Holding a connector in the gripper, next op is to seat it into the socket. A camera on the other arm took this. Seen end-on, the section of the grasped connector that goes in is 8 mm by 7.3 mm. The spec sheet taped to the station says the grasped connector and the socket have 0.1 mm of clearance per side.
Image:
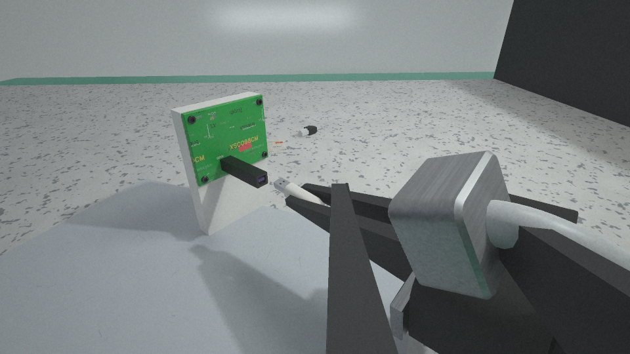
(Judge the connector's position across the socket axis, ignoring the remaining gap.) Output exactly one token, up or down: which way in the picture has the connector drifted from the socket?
up

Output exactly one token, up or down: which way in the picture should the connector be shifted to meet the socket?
down

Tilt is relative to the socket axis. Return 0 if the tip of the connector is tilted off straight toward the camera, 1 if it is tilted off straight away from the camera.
0

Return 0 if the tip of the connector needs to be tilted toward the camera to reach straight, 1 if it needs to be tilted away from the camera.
1

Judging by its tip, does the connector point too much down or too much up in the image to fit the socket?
up

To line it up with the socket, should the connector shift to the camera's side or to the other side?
the other side

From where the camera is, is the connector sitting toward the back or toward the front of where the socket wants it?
front

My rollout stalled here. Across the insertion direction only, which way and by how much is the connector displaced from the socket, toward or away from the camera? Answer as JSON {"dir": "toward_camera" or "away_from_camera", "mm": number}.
{"dir": "toward_camera", "mm": 3.1}
